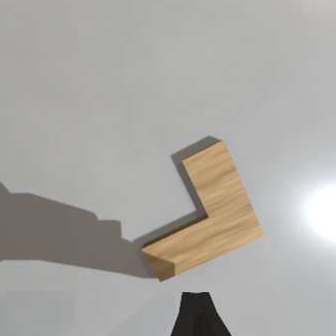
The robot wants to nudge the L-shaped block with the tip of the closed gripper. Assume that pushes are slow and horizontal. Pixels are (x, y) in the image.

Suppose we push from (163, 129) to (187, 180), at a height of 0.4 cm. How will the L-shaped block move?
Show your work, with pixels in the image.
In the image, it goes mostly down.
The center of mass is at (206, 220).
The push's line passes through the center of mass.
Pushing down, through the center of mass, slides it with almost no turn.
Answer: It slides along with almost no turn.
